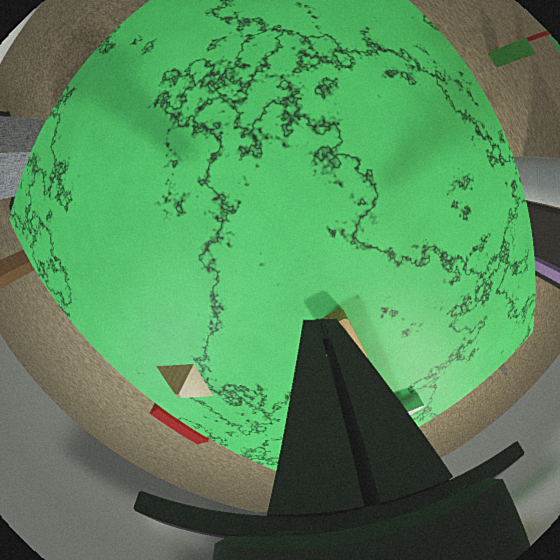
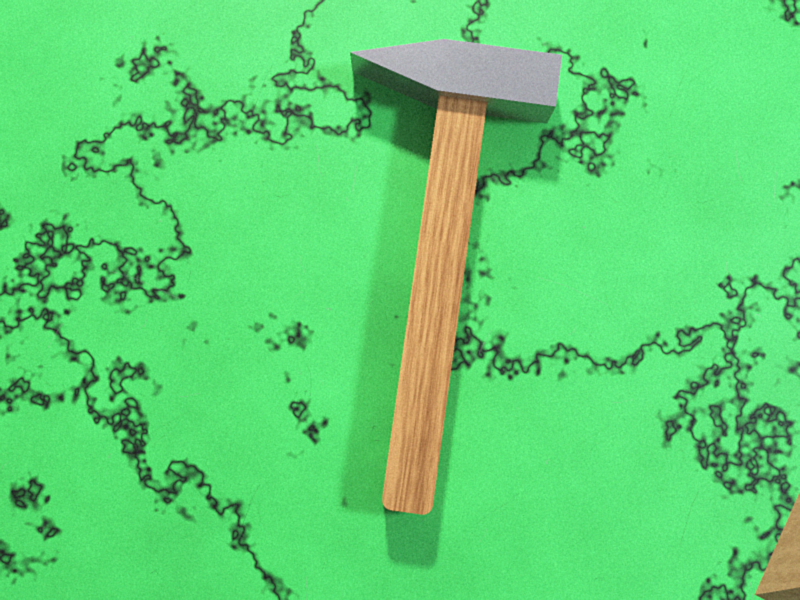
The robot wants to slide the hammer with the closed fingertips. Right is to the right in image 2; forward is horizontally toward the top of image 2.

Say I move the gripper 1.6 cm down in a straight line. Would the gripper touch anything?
No
